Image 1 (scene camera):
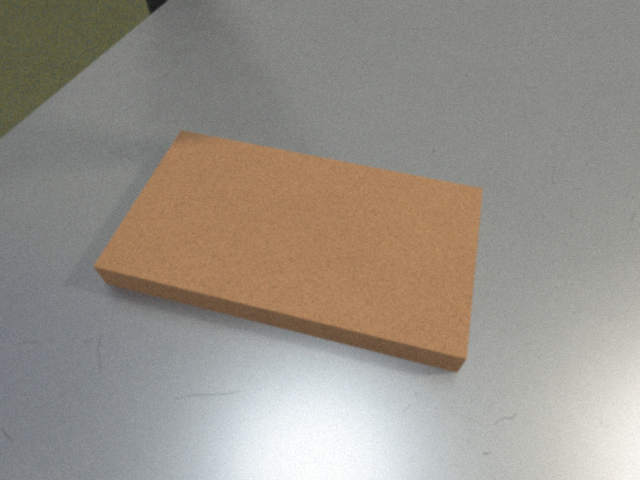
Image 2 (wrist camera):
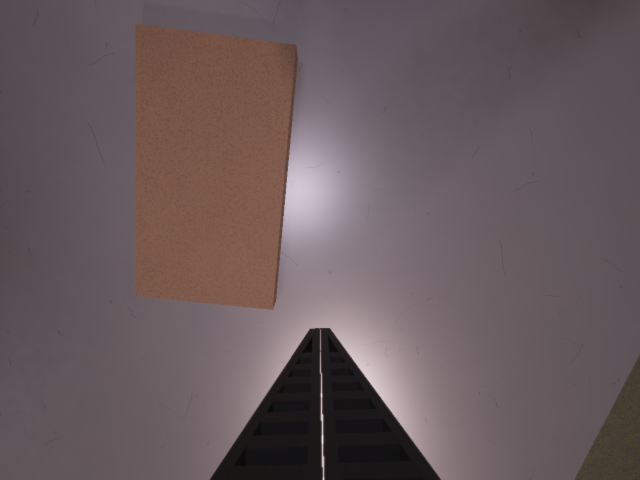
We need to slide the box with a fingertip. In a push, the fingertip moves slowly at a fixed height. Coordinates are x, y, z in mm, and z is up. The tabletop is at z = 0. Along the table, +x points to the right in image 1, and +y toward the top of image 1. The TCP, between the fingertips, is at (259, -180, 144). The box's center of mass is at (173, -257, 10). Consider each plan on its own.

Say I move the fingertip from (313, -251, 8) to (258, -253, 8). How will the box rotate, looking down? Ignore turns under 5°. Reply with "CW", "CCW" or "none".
none

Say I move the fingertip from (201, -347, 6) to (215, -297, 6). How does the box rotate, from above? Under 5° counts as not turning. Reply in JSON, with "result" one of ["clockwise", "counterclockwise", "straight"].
{"result": "counterclockwise"}

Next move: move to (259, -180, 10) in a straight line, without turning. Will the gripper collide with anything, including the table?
No.

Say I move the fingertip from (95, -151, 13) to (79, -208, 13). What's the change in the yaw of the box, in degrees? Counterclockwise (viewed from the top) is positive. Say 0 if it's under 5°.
14

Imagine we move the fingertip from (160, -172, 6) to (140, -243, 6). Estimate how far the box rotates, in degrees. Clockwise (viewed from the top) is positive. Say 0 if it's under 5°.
-22

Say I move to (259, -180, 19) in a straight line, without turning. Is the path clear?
Yes

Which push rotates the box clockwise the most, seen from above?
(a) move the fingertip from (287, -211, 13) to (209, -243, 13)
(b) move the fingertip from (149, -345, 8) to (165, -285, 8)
(a)

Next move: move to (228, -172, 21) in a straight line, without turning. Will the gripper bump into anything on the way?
No.

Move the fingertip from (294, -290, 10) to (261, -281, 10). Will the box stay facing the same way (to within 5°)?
Yes.

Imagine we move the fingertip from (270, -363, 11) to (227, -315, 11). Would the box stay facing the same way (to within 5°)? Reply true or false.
false
